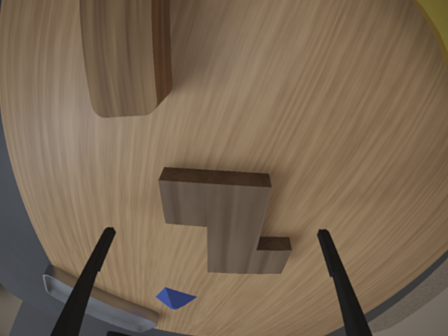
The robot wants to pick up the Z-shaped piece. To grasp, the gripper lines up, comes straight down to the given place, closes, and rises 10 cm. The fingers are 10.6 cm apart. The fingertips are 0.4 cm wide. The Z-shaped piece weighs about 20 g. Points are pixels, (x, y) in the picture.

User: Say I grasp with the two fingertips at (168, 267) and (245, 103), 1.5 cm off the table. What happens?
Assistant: The fingers miss it, and close on air.
